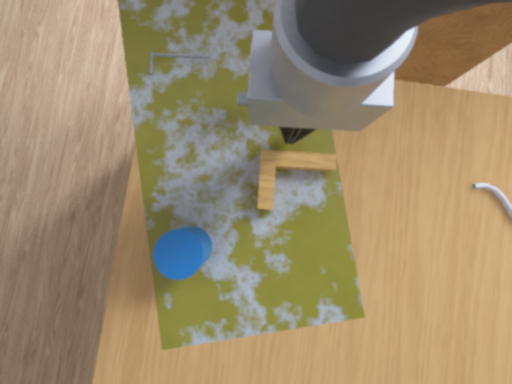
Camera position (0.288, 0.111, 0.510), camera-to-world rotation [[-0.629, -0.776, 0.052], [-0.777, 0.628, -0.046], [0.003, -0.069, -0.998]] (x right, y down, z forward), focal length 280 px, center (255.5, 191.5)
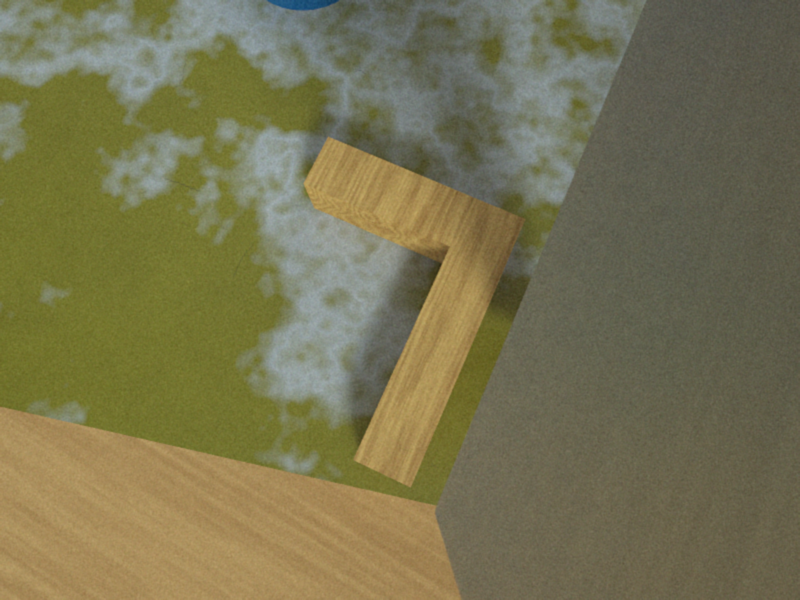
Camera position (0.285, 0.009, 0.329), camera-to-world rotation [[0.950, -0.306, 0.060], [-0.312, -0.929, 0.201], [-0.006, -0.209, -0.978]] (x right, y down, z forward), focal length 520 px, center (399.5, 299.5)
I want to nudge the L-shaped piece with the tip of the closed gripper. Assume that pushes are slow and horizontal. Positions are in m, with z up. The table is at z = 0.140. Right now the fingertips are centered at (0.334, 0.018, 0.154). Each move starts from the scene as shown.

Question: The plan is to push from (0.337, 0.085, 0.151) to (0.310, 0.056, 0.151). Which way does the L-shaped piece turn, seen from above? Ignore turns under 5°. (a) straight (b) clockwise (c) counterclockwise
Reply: a

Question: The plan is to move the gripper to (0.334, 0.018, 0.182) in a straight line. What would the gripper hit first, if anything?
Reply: Nothing

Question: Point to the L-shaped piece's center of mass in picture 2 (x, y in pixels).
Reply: (421, 286)

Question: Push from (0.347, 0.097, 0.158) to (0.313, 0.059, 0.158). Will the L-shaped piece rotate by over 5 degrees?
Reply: No.

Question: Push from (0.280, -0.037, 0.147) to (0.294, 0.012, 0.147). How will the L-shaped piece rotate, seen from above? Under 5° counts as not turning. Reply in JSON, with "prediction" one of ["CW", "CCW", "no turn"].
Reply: {"prediction": "CW"}

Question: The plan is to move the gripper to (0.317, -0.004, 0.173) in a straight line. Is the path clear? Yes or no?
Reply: Yes
